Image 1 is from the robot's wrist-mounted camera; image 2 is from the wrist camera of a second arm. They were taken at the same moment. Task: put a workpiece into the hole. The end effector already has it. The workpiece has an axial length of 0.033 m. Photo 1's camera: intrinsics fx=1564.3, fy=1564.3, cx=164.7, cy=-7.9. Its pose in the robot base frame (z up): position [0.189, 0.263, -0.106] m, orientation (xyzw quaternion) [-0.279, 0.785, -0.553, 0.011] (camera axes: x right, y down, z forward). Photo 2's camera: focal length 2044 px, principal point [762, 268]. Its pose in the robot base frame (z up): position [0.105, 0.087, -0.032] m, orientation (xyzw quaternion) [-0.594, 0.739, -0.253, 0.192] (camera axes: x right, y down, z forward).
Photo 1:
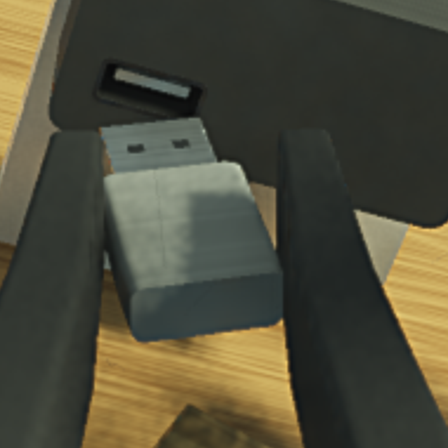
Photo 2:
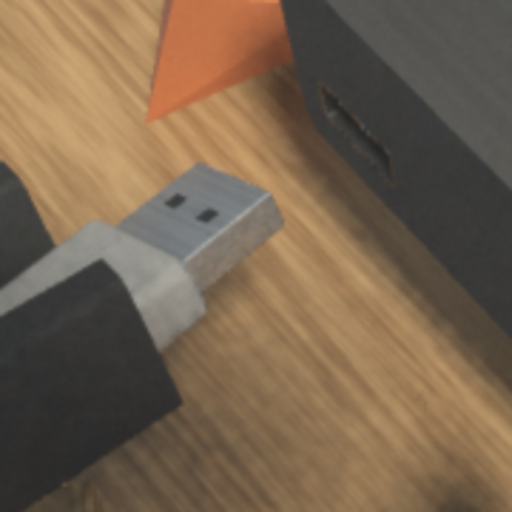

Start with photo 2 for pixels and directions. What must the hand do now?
Tilt the workpiece's tail end 8° toward the top of the picture and 8° to the far side, pivoting on its tip. Roll it 18° clockwise, as seen from its tail end. Shift the workpiece 1 mm toward the bottom of the picture and 1 mm to the far side. Then slide it straight in.
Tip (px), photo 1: [150, 137]
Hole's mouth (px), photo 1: [150, 92]
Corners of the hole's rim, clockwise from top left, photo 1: [107, 61], [203, 88], [191, 122], [96, 96]
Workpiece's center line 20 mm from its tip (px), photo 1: [183, 233]
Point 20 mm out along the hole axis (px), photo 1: [146, 172]
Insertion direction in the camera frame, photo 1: [0.01, -0.40, 0.92]
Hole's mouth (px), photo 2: [357, 134]
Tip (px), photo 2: [242, 192]
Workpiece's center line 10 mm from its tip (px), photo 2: [167, 251]
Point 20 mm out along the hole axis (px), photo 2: [189, 229]
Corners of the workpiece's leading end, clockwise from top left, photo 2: [199, 159], [271, 191], [287, 225], [215, 192]
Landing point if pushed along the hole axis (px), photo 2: [355, 127]
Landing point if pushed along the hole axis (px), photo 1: [152, 85]
